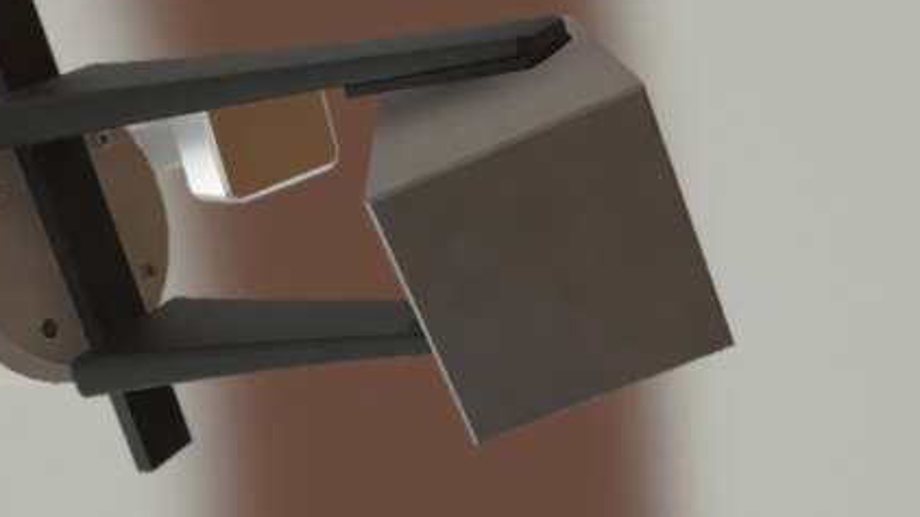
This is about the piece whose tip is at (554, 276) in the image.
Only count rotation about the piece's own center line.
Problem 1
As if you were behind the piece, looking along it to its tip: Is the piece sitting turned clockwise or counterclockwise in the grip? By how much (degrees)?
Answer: 9.0 deg clockwise
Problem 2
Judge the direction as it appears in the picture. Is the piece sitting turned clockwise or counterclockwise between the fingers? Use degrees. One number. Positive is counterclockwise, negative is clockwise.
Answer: 9.0
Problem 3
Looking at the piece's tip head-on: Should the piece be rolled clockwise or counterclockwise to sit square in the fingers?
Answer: Clockwise
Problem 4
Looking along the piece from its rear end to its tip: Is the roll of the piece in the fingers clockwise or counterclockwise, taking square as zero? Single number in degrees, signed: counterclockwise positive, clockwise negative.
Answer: -9.0
